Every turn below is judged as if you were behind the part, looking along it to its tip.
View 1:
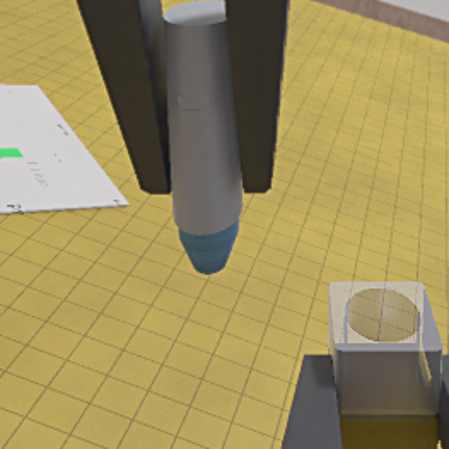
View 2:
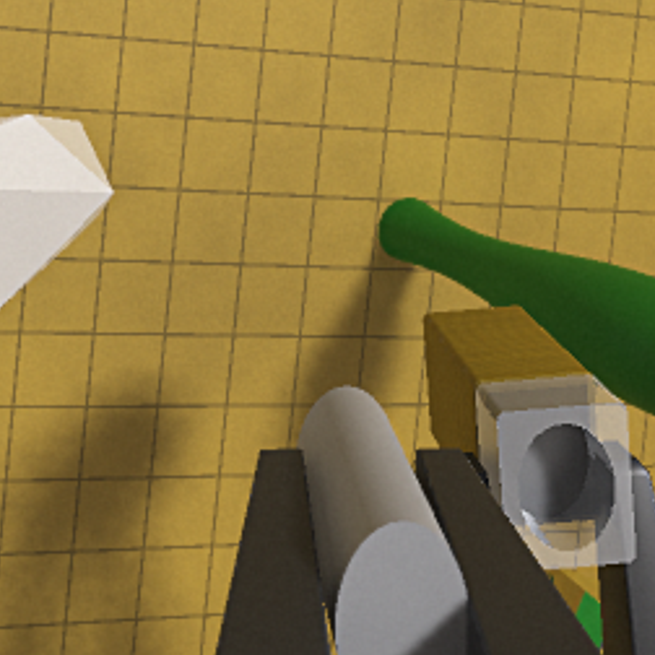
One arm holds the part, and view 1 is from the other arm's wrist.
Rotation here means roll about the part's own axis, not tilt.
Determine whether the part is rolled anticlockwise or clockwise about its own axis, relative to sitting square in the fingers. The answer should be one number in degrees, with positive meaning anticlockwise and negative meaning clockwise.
0
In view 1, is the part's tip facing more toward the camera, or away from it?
Away
